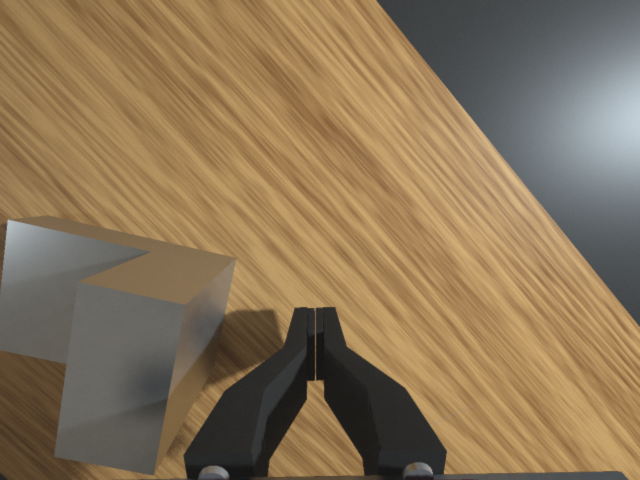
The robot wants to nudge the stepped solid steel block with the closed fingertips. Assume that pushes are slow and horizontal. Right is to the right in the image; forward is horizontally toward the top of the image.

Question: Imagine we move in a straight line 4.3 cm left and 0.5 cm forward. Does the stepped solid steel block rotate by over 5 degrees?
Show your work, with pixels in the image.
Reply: The push goes from (315, 330) to (191, 317).
In the image, it goes mostly left.
The center of mass is at (133, 318). Projected to the push's height, it's at (141, 312).
The push's line passes through the center of mass.
Pushing left, through the center of mass, slides it with almost no turn.
Answer: No.

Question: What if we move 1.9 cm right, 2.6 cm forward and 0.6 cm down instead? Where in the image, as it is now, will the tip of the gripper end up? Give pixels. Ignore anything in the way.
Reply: (366, 253)

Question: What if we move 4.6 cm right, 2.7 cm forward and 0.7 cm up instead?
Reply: (455, 260)
